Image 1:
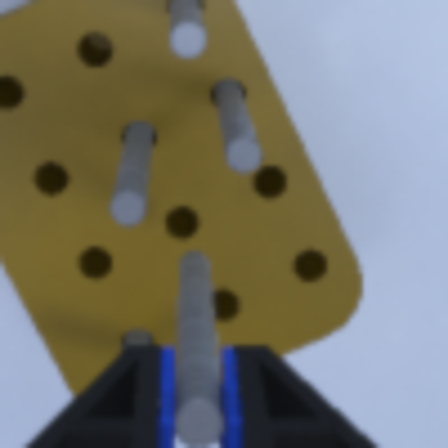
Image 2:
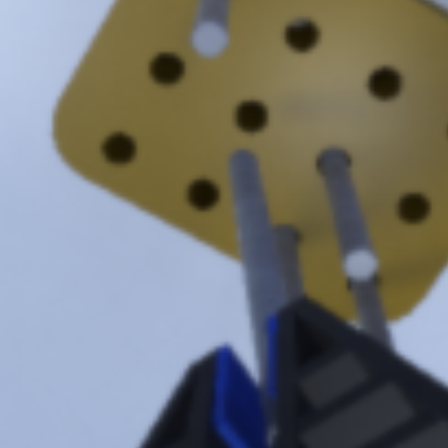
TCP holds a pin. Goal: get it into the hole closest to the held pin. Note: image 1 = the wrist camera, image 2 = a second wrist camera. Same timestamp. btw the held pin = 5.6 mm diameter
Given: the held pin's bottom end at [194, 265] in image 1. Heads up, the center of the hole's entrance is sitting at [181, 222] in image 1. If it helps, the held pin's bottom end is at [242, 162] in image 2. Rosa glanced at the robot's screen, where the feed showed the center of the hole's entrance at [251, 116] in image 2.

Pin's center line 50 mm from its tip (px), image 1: [197, 356]
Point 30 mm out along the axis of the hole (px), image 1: [182, 276]
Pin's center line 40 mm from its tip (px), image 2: [263, 280]
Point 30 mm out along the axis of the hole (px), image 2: [253, 167]

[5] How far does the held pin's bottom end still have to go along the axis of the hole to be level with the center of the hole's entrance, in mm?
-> Can't tell exactly at this size: roughly 20 to 42 mm. A closer look would settle it.
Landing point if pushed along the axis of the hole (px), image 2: [242, 122]
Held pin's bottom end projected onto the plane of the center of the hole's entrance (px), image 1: [192, 223]

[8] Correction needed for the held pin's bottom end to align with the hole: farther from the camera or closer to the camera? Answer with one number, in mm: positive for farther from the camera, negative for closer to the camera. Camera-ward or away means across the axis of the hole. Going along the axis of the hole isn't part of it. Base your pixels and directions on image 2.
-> -1

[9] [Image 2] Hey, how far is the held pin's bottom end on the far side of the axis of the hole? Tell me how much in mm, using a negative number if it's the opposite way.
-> 1

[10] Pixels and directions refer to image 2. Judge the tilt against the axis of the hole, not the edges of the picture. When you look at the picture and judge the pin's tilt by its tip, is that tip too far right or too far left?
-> The tip is too far left.

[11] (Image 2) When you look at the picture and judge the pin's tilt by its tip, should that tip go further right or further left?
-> The tip should go further right.

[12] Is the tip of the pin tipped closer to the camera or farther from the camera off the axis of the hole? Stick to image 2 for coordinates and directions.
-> Closer

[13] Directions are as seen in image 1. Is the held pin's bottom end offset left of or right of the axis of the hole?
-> Right
